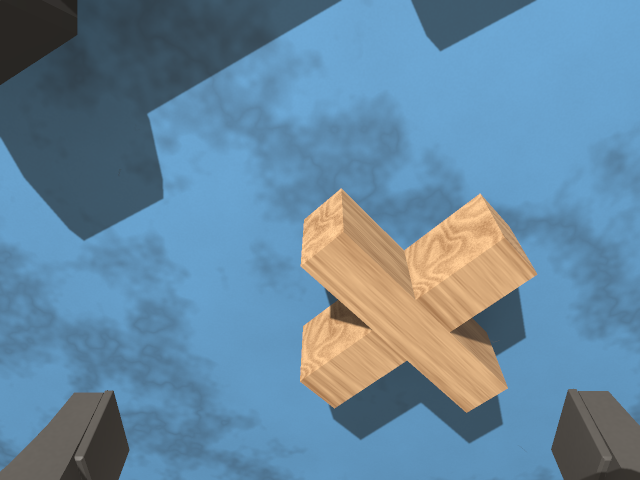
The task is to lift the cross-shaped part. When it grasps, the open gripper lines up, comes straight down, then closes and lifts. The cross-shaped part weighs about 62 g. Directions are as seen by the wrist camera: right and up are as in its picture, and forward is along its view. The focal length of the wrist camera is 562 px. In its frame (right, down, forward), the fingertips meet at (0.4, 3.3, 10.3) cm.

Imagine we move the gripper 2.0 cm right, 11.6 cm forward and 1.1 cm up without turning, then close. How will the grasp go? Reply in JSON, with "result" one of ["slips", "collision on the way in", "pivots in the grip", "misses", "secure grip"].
{"result": "secure grip"}

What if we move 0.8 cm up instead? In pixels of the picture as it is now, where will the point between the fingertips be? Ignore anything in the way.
(339, 373)

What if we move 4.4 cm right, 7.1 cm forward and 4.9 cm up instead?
(474, 187)

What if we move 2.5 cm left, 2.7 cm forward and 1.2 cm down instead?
(227, 436)

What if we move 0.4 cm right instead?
(358, 419)
